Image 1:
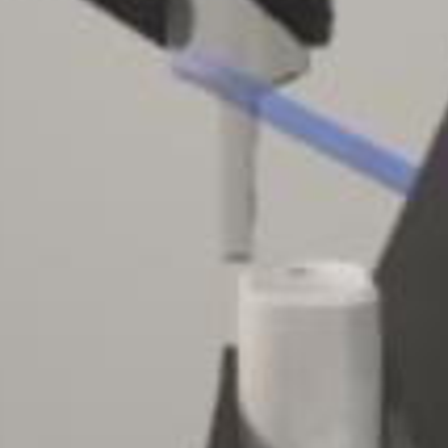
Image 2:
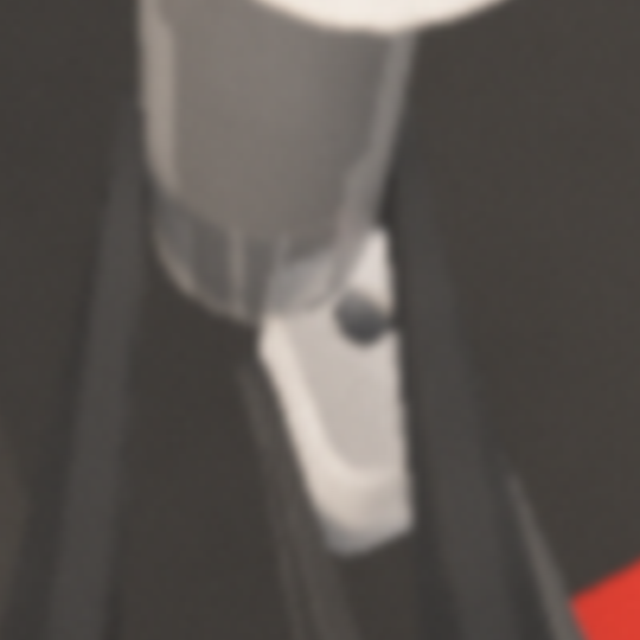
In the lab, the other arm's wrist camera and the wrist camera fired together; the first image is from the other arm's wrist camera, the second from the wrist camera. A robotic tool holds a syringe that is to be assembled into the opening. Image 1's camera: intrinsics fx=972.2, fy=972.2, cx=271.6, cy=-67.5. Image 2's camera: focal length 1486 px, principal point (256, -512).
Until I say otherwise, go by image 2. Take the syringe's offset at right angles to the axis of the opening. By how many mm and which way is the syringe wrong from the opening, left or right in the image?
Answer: 10 mm left
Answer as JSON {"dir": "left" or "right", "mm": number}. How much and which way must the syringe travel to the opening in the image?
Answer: {"dir": "right", "mm": 10}
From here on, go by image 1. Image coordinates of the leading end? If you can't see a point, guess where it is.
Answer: (237, 258)
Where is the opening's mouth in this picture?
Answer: (309, 271)
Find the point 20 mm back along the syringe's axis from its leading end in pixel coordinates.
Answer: (237, 103)
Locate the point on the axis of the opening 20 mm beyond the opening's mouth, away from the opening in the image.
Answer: (308, 109)
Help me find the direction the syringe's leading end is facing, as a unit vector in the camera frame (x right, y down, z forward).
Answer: [0.00, 0.99, -0.14]
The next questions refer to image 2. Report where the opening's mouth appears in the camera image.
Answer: (363, 315)
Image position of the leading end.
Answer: (254, 300)
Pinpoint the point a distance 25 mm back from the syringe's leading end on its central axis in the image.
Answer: (263, 194)
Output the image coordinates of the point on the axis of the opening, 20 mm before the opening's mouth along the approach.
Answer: (381, 233)
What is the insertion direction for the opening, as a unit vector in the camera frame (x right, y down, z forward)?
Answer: [-0.03, 0.73, 0.68]
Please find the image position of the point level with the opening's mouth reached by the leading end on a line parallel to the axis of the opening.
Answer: (254, 303)
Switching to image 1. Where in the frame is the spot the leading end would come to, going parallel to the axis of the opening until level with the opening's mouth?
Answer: (237, 264)
